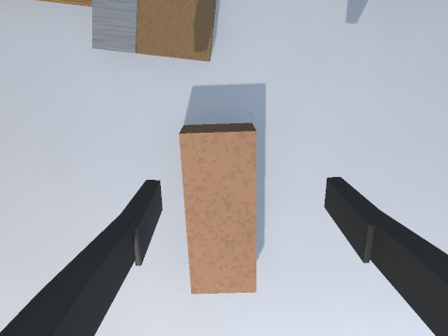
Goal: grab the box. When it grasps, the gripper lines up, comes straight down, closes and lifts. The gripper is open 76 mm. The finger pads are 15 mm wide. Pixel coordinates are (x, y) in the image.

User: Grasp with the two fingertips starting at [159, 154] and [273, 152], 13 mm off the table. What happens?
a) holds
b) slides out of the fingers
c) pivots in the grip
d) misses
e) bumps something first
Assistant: a
